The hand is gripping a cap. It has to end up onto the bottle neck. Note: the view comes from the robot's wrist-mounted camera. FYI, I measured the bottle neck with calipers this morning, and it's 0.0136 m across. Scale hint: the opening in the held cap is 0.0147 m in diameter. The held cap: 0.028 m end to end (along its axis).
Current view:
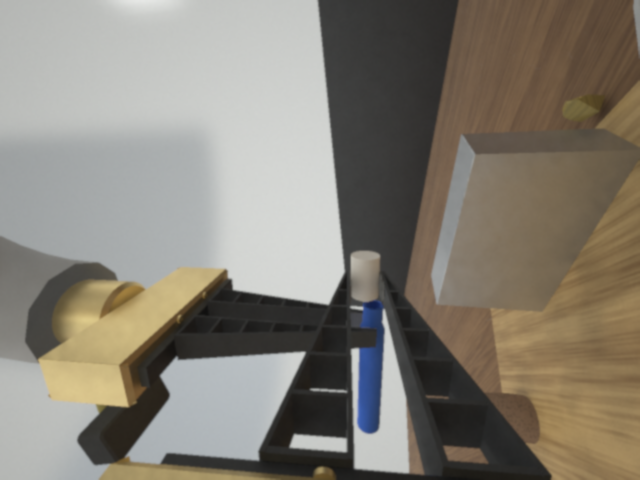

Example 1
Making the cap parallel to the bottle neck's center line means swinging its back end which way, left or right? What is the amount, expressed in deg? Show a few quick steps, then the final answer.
Leading end at (364, 295)
20 mm back along its center line: (365, 267)
If it were straight, that would be at (365, 267)
The difference has a component of 0.1 px left
At about 1.56 px/mm, that's 0.1 / 1.56 = 0.1 mm
Its back end leans asin(0.1 / 20) = 0° that way
=> 0°
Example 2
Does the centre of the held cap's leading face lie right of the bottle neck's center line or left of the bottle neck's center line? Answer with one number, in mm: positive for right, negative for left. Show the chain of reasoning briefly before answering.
Leading end at (364, 295), bottle neck at (373, 304)
Gap along the axis ≈ 7.0 mm
Pushed straight on, it lands at (364, 304)
Its miss has a component of 9.2 px left
Scale that way ≈ 1.5 px/mm
Offset = 9.2 / 1.5 = 6.1 mm
=> -6.1
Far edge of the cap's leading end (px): (364, 289)
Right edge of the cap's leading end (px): (378, 296)
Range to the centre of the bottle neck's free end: 19.7 cm
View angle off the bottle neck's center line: 61°
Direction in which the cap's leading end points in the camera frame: [0.02, 0.96, 0.27]
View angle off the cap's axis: 63°
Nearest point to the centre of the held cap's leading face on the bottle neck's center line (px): (373, 295)
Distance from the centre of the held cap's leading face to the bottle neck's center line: 6.2 mm
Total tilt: 0°
